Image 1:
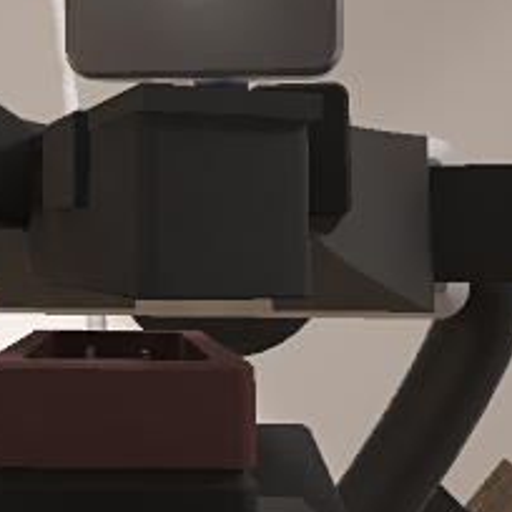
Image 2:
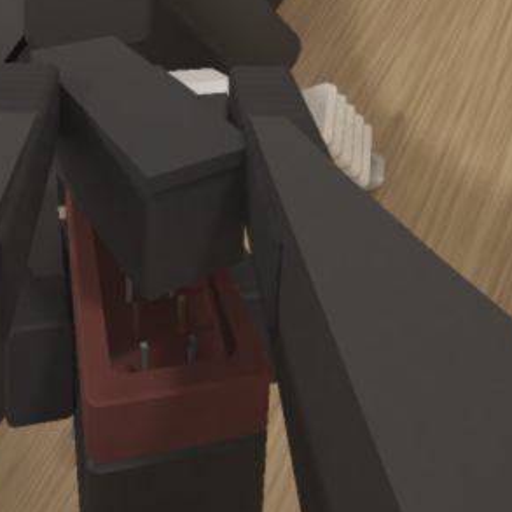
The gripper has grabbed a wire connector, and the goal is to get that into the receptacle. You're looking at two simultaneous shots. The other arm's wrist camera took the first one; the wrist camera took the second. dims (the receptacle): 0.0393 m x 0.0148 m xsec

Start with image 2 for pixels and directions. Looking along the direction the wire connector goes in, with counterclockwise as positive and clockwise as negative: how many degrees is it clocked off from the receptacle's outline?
18°

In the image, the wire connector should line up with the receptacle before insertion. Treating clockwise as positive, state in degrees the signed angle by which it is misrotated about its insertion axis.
-18°

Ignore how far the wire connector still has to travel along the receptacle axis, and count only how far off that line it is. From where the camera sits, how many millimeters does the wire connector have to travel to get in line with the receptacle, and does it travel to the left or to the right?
3.1 mm, to the right

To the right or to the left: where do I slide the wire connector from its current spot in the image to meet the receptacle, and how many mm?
To the right, 3.1 mm

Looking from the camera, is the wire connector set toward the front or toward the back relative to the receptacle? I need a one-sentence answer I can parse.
It is set toward the back.

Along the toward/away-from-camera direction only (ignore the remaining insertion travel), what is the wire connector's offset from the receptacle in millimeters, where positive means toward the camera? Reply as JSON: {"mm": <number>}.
{"mm": -3.0}

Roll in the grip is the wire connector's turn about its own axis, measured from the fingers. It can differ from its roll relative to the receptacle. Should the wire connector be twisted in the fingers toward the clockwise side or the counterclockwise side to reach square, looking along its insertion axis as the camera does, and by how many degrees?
the clockwise side, 28 degrees

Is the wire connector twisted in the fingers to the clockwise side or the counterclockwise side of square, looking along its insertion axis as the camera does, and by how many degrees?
the counterclockwise side, 28 degrees

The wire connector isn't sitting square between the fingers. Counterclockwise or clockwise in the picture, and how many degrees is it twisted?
Counterclockwise, 28°

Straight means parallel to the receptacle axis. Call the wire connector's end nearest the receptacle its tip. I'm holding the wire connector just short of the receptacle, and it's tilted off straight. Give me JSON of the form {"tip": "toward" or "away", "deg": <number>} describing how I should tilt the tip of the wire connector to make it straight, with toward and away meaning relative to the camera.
{"tip": "away", "deg": 2}
